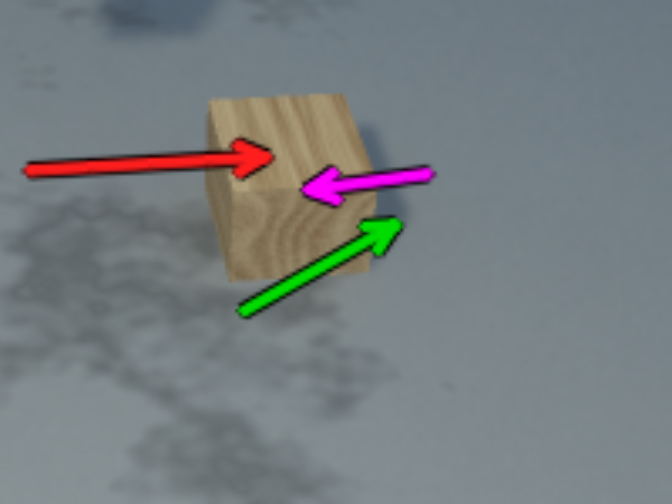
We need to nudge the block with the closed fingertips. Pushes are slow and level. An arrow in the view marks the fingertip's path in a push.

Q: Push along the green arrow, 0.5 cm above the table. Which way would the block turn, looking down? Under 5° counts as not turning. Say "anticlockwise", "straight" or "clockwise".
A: anticlockwise
